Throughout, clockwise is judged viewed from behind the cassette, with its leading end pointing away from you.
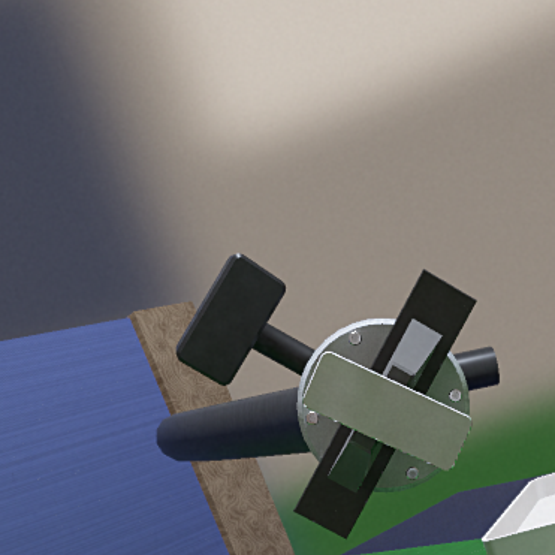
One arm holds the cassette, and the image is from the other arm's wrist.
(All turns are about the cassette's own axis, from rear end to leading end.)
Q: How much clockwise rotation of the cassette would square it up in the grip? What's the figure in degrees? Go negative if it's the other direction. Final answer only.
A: -4
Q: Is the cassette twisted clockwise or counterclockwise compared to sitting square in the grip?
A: Clockwise
